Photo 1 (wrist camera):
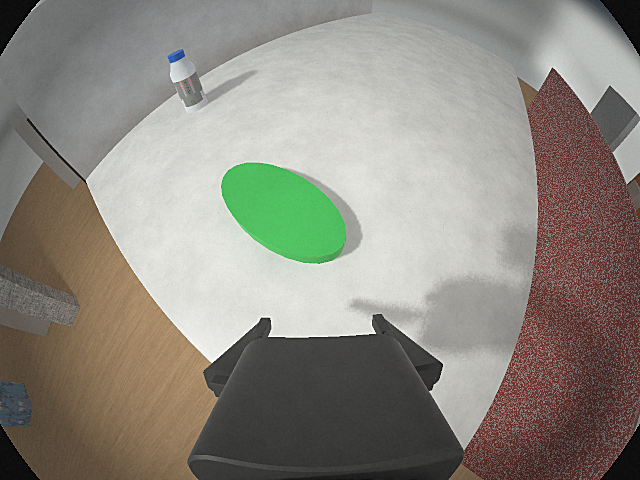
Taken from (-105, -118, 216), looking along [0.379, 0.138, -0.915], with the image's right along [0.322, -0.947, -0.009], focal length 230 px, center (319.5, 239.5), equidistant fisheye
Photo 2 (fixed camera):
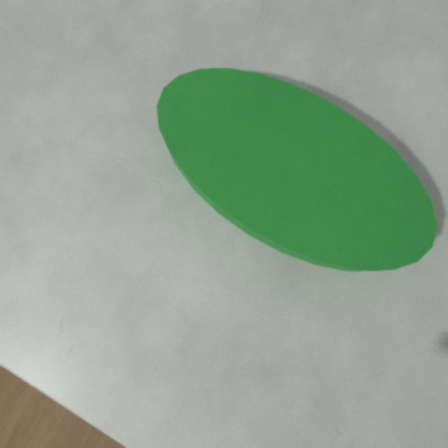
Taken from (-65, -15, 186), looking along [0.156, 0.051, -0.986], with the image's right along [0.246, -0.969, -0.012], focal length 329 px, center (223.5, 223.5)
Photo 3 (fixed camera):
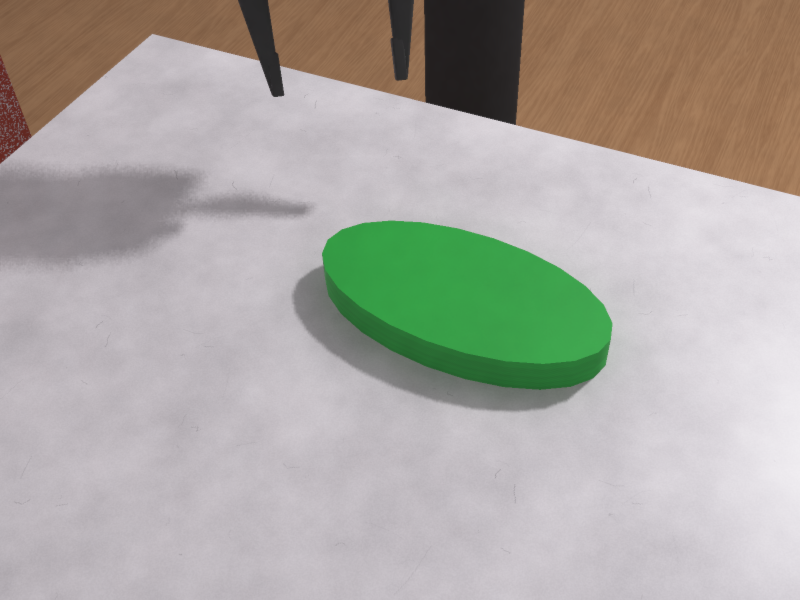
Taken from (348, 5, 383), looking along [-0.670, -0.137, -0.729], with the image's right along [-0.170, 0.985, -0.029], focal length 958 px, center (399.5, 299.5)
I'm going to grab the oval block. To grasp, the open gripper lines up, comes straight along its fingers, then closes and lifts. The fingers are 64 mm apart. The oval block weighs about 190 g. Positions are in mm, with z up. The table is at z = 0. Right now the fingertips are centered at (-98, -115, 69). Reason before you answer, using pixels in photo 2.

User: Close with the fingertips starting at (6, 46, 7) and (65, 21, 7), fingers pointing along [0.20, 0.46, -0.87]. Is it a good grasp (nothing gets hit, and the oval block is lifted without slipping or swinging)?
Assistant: Open fingertips: (155, 132) and (223, 52)
Their height above the table: 7 mm
Way in: a finger hits the oval block at (163, 139).
Answer: No.
